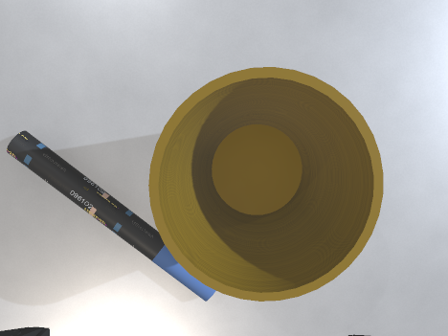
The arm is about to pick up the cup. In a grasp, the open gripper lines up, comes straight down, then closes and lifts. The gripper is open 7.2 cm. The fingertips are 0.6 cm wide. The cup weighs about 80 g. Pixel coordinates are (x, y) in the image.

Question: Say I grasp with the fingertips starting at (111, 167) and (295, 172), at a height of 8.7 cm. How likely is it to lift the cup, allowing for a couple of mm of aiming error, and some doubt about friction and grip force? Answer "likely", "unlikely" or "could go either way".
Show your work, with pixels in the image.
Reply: Way in: clear.
The fingers overlap it by 1.6 cm from their tips.
Width at the pads: 0.4 cm
Once gripped, the pads press on it head-on.
Weight: about 80 g
Center of mass: (260, 177), 4.0 cm horizontally from the middle of where it's gripped
The pads can hold that.
Answer: likely
